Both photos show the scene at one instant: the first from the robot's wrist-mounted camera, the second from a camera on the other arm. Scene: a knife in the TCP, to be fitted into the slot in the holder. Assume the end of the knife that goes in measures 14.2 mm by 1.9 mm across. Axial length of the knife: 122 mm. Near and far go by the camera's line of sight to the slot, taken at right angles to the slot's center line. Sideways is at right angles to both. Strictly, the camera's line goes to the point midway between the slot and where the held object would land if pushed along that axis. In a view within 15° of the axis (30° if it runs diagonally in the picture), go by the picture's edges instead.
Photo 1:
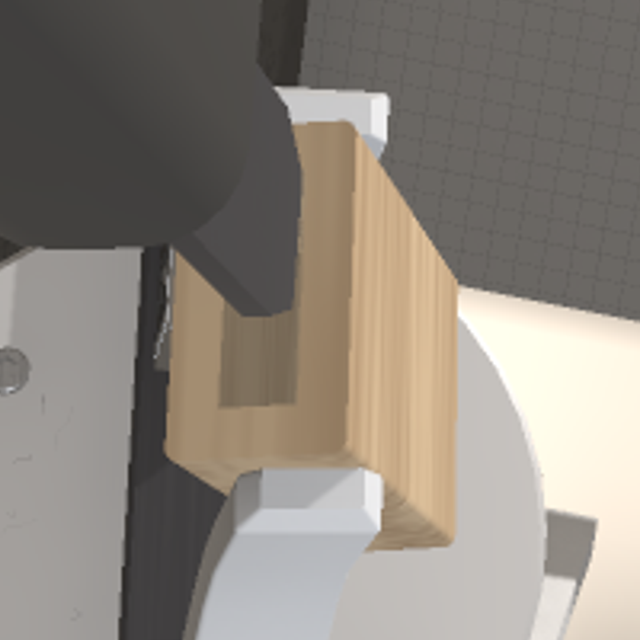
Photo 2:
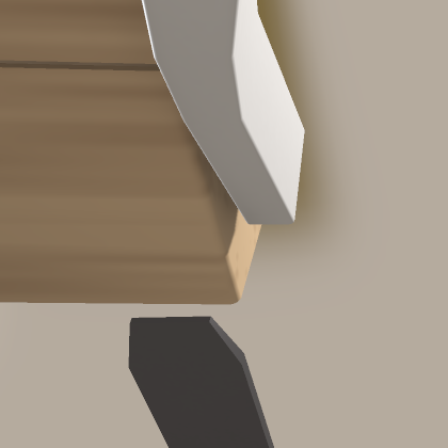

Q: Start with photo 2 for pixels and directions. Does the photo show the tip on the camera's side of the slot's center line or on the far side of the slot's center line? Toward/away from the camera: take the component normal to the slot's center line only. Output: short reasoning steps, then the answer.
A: Photo 2: tip at (170, 319), slot at (125, 255)
Photo 1: tip at (291, 241), slot at (263, 286)
Let g be the gap along the axis, d the offset away from photo 2's camera, and s the offset to the right in photo 2
s ≈ 1.8 mm
In photo 2 it looks 9.0 mm out along the axis: 0.77 g - 0.64 d + 0.01 s = 9.0
In photo 1 it looks 0.9 mm out along the axis: 0.34 g - 0.9 d + 0.28 s = 0.9
Solving: g = 16.5 mm, d = 5.8 mm
Answer: Far side

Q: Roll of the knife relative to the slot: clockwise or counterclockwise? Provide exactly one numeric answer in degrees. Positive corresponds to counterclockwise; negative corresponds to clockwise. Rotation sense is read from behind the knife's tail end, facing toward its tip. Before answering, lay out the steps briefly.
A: Across its tip, its midline runs from (130, 320) to (210, 319)
Matched to the slot, that would run from (131, 319) to (209, 320)
So it's rolled about 2° clockwise
Answer: -2
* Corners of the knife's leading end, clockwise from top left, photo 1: (289, 176), (303, 175), (292, 309), (278, 309)
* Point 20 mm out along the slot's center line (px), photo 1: (194, 215)
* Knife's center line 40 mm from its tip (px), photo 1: (133, 49)
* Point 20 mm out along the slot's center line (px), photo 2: (175, 375)
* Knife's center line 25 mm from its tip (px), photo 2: (216, 432)
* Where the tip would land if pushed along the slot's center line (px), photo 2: (130, 217)
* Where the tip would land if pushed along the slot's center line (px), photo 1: (340, 298)
